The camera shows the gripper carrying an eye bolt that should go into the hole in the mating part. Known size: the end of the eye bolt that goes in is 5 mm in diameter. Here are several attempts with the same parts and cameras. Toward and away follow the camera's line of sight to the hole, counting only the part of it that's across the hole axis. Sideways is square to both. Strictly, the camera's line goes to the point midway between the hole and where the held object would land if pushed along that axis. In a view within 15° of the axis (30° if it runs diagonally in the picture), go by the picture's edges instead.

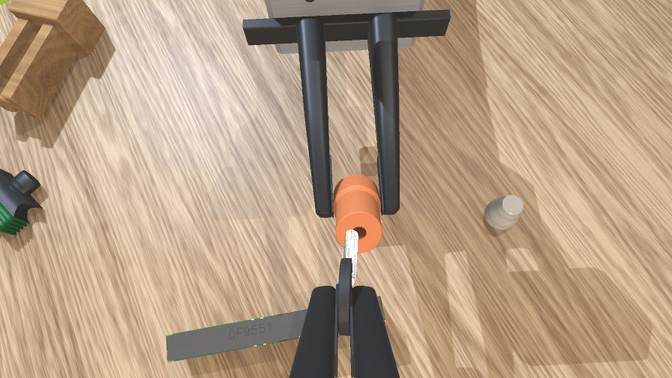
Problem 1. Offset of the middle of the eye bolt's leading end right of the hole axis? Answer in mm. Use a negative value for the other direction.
-3
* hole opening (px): (359, 233)
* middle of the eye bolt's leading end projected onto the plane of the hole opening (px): (351, 229)
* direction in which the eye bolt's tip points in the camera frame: [0.08, -0.38, 0.92]

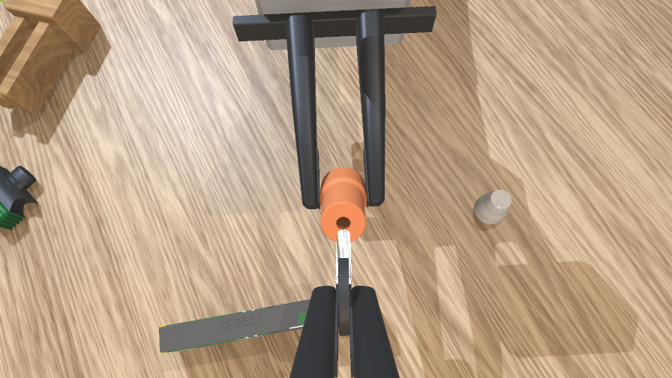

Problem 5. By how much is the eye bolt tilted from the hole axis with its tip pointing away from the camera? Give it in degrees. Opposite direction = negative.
0

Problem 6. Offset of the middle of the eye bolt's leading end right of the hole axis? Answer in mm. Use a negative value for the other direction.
0
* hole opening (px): (343, 223)
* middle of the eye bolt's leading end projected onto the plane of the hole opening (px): (343, 223)
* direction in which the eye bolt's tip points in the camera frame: [0.01, -0.38, 0.92]

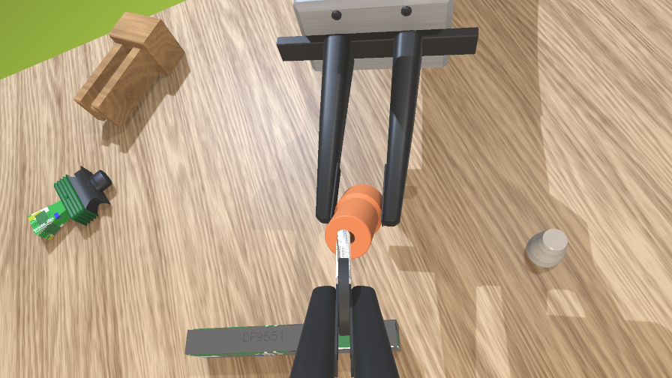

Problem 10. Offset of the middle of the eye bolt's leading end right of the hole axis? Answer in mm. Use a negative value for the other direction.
-2
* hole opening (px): (347, 237)
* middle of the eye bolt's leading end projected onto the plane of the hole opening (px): (345, 231)
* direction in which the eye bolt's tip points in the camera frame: [0.01, -0.38, 0.92]

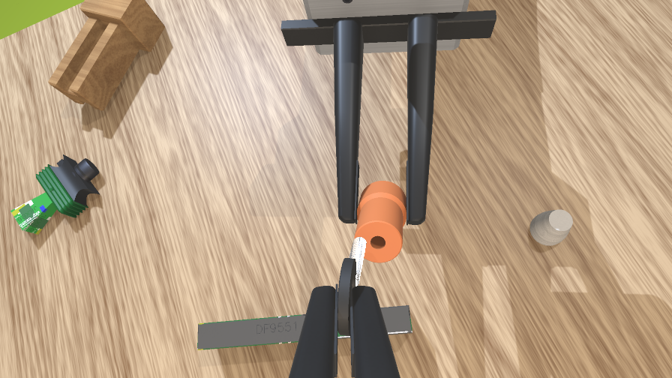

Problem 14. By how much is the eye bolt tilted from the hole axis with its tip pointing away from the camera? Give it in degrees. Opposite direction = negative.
5

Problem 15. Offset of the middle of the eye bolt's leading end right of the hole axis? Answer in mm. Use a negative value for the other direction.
-7
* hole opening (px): (377, 242)
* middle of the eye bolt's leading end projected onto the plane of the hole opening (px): (360, 241)
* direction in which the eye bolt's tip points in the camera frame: [0.15, -0.30, 0.94]
